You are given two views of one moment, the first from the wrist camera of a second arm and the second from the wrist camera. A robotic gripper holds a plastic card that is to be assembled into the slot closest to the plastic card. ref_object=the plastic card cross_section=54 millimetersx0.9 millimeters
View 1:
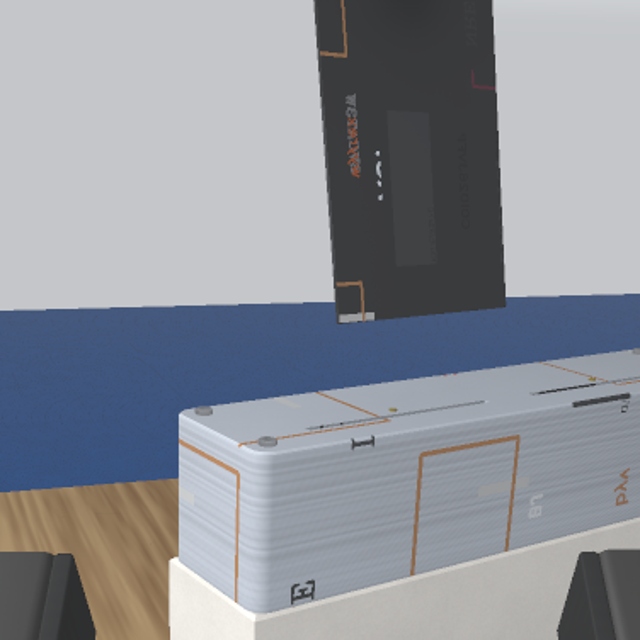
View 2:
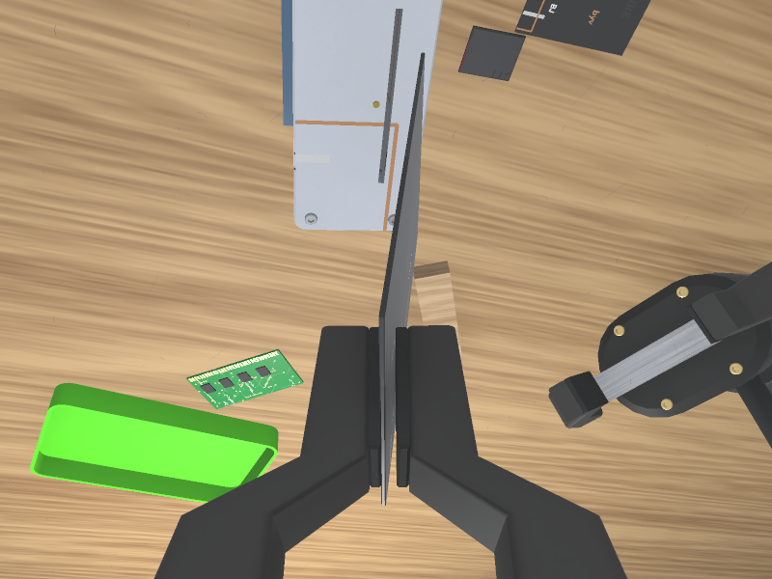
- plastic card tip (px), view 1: (426, 315)
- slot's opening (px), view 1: (402, 414)
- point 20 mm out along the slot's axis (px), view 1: (408, 331)
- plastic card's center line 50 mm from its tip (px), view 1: (413, 86)
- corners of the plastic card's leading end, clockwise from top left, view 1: (341, 323), (499, 307), (502, 307), (344, 323)
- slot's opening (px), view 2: (389, 104)
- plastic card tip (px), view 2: (419, 151)
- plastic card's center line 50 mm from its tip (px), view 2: (402, 282)
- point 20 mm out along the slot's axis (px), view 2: (396, 142)
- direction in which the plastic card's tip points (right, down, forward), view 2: [0.12, -0.69, 0.71]
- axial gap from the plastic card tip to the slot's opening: 24.8 mm
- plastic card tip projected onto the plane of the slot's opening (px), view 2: (408, 103)
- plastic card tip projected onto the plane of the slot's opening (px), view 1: (419, 419)
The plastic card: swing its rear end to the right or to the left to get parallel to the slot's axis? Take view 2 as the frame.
right
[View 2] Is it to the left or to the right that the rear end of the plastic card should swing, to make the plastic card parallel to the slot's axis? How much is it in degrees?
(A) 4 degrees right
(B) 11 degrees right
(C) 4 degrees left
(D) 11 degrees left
B
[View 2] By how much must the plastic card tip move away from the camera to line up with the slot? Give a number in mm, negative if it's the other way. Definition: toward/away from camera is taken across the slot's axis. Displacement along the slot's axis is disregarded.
-1.2
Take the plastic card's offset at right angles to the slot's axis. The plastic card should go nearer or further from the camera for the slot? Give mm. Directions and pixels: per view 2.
Nearer, 1.2 mm.
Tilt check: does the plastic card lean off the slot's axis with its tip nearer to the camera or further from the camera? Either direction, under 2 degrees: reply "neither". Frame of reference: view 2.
further
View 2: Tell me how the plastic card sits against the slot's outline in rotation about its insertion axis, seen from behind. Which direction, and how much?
Counterclockwise, 5 degrees
